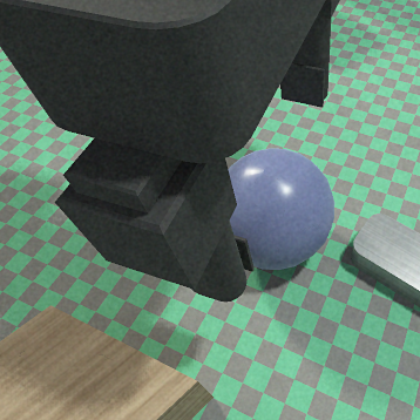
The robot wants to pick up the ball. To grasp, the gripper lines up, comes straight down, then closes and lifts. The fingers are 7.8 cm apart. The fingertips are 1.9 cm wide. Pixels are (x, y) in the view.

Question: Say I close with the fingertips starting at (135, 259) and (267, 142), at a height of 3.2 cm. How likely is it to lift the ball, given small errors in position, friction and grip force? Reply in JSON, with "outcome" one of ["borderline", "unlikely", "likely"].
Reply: {"outcome": "unlikely"}
